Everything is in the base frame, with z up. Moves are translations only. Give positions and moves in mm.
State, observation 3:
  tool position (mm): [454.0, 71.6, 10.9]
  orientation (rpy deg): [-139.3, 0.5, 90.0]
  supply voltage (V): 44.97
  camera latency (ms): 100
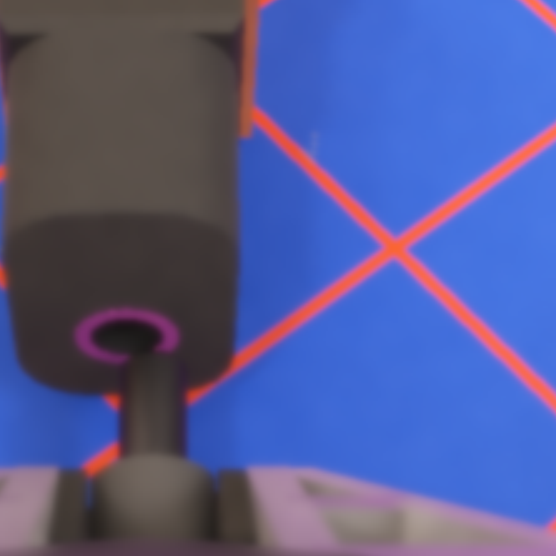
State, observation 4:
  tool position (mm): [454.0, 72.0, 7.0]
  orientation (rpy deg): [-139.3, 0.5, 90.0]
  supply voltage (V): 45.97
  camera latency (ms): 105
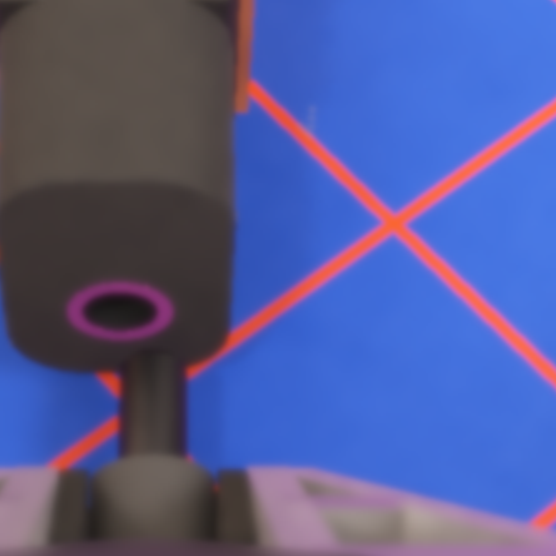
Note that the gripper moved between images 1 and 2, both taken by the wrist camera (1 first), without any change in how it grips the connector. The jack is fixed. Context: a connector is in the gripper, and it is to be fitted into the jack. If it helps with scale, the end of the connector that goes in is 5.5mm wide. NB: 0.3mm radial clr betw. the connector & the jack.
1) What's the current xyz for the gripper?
[454.0, 72.0, 7.0]
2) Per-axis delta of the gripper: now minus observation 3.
[0.0, 0.4, -3.9]
